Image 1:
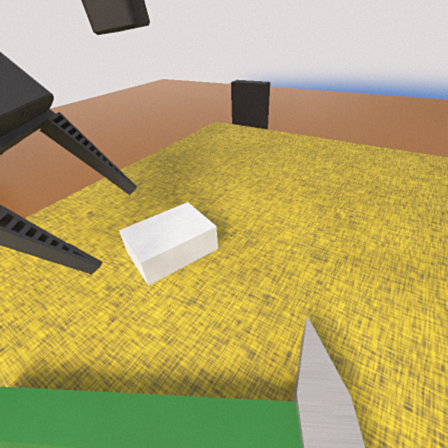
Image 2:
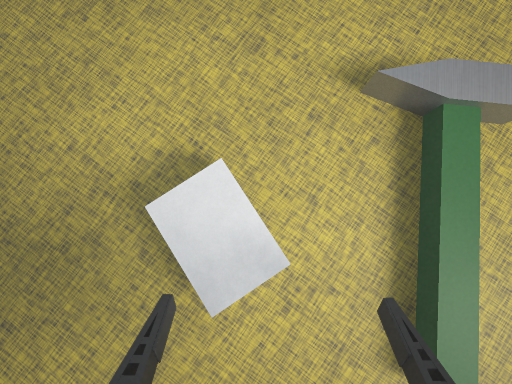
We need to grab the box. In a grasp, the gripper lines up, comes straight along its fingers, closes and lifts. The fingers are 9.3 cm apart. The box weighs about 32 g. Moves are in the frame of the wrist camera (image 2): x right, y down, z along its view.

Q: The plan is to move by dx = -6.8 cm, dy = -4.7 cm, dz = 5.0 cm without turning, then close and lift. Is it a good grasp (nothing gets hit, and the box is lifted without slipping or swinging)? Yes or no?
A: No

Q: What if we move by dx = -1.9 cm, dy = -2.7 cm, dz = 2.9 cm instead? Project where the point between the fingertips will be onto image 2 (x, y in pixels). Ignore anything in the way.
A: [239, 232]

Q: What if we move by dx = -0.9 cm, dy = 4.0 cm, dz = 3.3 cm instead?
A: [257, 345]

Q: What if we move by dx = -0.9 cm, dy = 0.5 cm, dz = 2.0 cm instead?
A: [257, 295]

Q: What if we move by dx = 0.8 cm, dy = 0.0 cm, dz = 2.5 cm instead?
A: [288, 282]

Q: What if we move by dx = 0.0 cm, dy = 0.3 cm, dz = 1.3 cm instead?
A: [274, 297]

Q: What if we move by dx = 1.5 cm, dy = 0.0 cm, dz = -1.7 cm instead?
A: [320, 322]

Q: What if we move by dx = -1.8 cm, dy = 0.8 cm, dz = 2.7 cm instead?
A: [240, 295]
